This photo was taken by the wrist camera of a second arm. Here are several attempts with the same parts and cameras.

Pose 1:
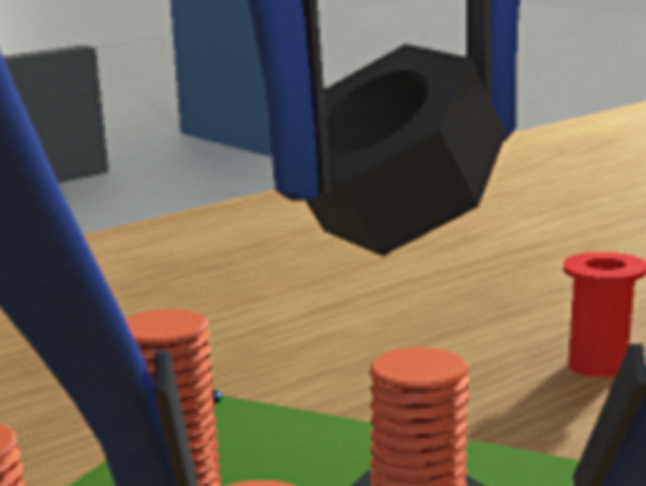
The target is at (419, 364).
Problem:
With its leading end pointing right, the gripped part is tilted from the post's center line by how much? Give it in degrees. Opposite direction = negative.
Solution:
25
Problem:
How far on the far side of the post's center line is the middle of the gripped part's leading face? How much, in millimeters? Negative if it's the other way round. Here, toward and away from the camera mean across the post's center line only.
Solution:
-2.7
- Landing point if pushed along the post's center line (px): (413, 369)

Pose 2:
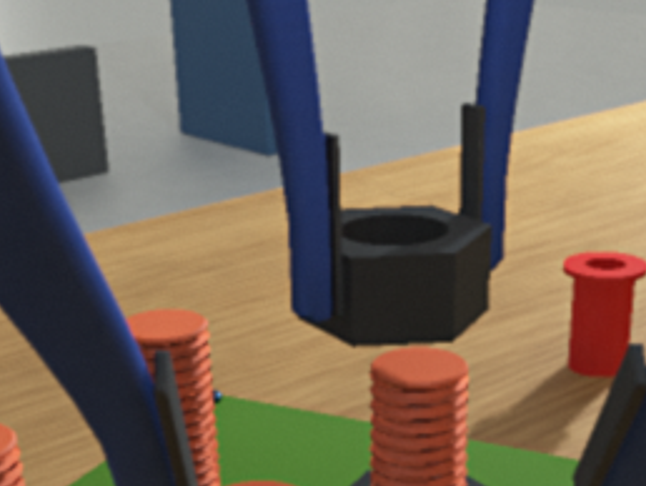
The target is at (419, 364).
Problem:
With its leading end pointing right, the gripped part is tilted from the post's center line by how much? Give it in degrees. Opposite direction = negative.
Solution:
0
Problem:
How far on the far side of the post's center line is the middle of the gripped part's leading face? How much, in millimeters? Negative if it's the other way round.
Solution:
1.1
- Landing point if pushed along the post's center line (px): (393, 362)

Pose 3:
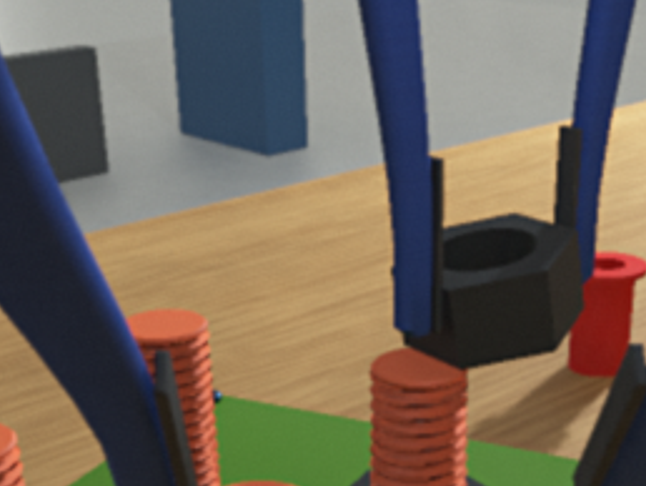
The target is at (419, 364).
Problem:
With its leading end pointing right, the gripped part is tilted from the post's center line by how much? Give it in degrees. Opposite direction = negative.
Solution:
9
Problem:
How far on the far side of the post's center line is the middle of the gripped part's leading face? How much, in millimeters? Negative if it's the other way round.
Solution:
11.9
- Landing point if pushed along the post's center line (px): (493, 342)

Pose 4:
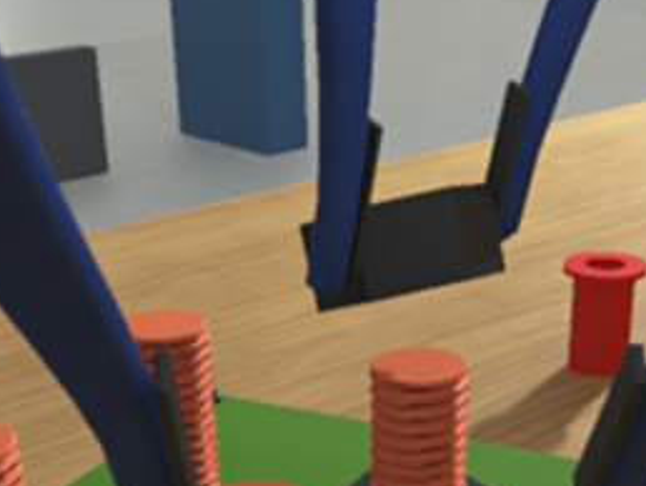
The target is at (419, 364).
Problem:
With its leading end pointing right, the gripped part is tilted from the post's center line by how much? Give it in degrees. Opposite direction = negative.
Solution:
12
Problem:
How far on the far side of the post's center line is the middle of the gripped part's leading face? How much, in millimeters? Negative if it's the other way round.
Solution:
1.5
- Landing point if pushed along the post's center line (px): (411, 361)

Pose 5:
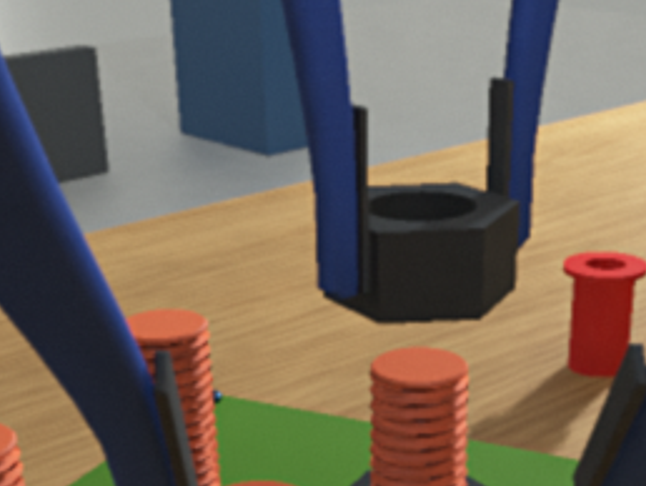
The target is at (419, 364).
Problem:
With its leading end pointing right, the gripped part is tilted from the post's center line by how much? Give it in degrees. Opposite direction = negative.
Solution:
0
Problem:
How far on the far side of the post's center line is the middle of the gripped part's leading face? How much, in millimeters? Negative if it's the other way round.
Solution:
0.0
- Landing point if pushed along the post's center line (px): (419, 364)

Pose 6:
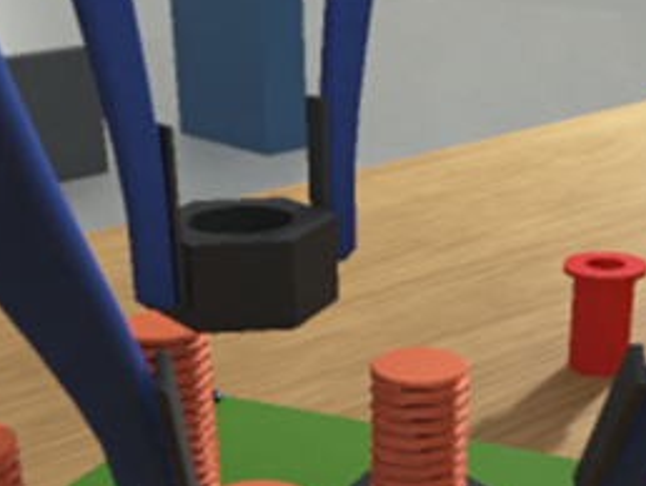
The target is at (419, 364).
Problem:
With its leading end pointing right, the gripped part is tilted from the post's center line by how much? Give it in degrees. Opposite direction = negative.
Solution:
0
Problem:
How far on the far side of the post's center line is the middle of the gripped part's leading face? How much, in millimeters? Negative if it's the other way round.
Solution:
6.3
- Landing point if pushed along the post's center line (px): (248, 356)

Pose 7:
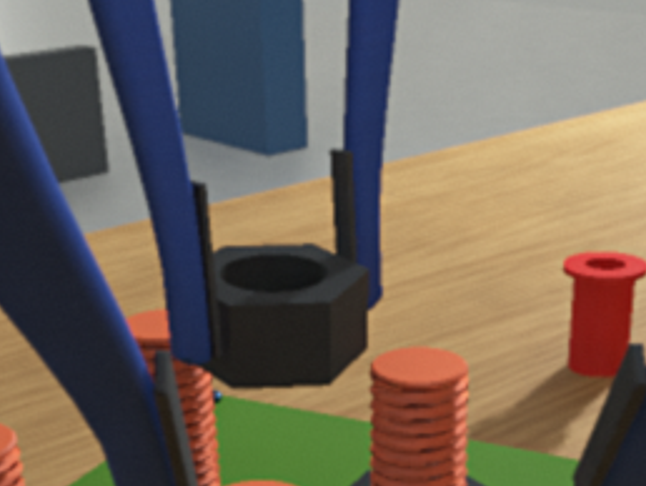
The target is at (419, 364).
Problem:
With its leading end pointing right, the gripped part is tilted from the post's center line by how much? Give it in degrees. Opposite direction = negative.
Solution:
-2
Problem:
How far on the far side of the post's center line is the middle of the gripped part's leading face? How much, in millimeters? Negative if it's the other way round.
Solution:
4.1
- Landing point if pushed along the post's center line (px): (275, 359)

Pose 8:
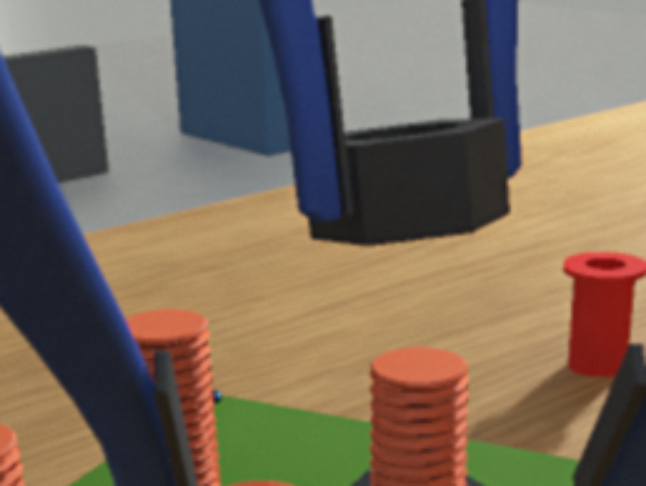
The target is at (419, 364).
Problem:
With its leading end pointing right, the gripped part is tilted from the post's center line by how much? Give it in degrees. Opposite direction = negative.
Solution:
6
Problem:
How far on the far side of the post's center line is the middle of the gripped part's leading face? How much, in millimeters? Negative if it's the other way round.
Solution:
-3.4
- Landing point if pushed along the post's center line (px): (409, 370)
